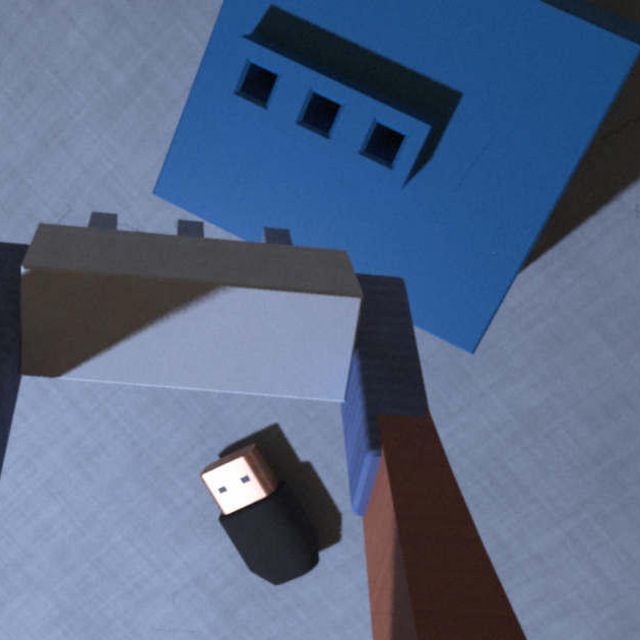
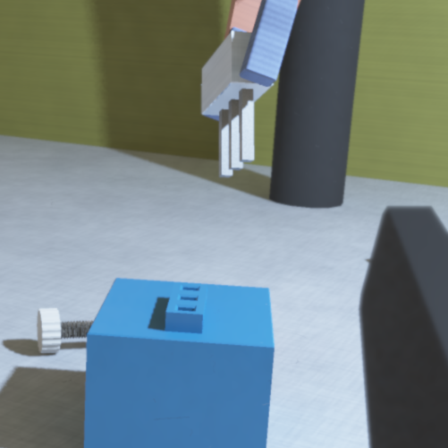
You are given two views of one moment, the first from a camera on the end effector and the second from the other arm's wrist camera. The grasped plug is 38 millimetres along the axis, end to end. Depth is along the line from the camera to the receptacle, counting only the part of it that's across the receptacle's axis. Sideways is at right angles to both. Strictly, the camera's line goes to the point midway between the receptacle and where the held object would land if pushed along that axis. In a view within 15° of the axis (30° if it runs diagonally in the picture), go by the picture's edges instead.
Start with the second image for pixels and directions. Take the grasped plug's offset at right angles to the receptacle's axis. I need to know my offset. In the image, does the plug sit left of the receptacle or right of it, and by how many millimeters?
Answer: Right of it, 12.9 mm
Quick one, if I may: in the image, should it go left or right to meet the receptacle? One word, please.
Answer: left
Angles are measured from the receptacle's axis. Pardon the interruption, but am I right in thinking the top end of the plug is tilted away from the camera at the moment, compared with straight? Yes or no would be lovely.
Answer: Yes
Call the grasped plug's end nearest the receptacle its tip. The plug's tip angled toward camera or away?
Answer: toward
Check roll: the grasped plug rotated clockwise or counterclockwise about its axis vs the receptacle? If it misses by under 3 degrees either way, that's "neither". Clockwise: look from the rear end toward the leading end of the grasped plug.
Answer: counterclockwise
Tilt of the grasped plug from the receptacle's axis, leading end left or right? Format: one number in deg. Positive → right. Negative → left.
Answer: 3
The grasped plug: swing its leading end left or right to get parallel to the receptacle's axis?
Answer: left
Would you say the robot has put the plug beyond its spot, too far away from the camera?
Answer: No
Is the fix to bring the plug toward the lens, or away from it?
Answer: Away from the lens, 2.8 mm.
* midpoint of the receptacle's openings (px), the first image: (320, 113)
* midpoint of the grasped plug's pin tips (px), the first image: (189, 232)
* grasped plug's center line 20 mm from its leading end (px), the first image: (189, 281)
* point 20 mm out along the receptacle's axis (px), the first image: (288, 130)
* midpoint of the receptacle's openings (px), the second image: (187, 297)
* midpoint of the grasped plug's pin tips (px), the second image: (235, 168)
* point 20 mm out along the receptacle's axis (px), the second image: (191, 238)
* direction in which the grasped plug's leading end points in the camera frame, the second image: [0.00, 1.00, -0.07]
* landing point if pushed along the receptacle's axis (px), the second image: (226, 302)
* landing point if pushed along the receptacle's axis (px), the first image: (277, 176)
